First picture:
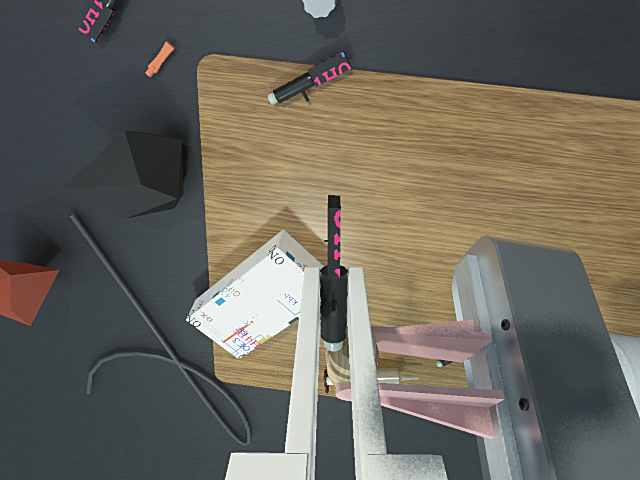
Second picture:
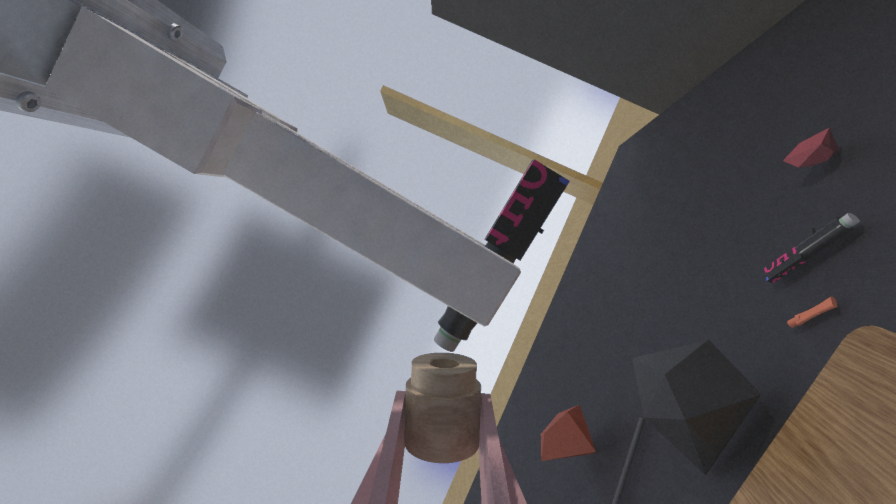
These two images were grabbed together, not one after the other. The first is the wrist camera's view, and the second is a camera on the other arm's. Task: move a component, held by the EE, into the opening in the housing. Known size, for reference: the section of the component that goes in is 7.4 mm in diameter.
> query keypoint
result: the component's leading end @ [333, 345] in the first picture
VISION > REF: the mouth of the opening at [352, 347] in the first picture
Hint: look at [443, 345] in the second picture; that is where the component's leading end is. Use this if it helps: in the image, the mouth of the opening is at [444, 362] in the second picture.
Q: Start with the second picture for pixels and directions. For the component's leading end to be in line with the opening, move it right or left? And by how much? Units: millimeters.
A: Right, 0.3 mm
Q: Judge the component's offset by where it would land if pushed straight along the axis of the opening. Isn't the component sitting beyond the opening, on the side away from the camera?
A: Yes
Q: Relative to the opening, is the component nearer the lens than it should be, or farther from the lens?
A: Farther
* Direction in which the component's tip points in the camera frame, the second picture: [-0.51, 0.85, 0.11]
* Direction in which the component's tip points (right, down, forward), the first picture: [0.01, 0.90, 0.44]
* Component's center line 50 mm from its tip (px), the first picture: [334, 229]
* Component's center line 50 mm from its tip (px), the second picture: [531, 201]
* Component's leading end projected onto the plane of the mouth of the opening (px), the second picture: [443, 354]
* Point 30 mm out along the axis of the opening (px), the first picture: [353, 313]
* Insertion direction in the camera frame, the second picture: [-0.03, 0.99, 0.10]
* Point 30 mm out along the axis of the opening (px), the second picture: [447, 258]
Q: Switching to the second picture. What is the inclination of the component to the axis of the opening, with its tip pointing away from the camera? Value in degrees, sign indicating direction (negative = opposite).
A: 1
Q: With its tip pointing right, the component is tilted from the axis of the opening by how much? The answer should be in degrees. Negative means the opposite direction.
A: -29
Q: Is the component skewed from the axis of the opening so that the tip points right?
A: No
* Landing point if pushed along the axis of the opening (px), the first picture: [333, 348]
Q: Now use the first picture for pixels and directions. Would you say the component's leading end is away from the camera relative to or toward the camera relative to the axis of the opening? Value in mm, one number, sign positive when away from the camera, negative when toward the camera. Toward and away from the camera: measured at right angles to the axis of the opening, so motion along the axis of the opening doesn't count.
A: -0.3
